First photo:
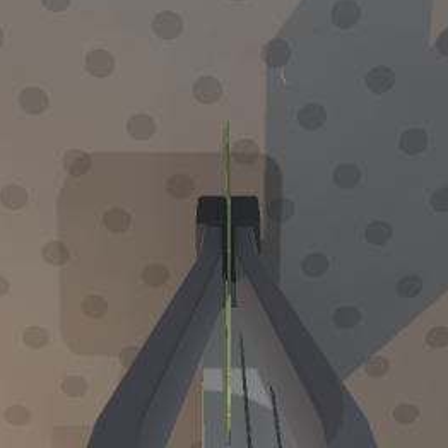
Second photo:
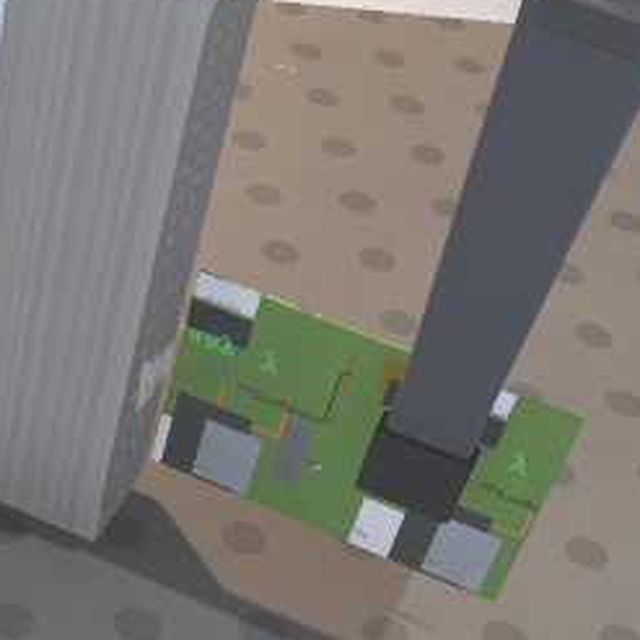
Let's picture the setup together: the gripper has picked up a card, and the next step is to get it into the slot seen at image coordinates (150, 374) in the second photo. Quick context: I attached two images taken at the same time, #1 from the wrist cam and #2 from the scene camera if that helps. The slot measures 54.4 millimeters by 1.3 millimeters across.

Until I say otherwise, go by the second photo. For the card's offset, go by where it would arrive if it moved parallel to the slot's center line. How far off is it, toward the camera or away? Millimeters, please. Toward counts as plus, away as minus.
-5 mm

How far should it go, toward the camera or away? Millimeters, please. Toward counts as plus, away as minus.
+5 mm

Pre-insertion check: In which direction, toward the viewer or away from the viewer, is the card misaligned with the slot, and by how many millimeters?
Away from the viewer, 5 mm

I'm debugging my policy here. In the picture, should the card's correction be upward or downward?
Downward

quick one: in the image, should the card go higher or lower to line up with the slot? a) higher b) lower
b
